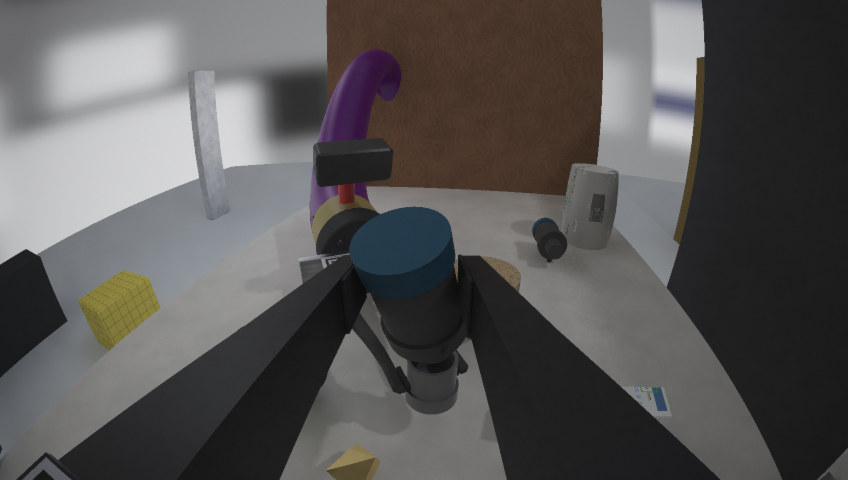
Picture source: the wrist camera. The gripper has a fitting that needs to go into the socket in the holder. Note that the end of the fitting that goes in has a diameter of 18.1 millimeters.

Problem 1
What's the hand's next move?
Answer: Tilt the fitting's rear end 11° to the right and 17° further from the camera, pivoting on its tip. Then push it straight in.
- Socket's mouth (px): (432, 357)
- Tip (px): (433, 346)
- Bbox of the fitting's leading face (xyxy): [414, 331, 452, 363]
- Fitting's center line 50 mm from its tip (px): (408, 269)
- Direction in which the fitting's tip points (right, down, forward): [0.19, 0.76, 0.62]
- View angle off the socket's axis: 47°
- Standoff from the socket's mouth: 7 mm
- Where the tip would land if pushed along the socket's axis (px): (433, 357)
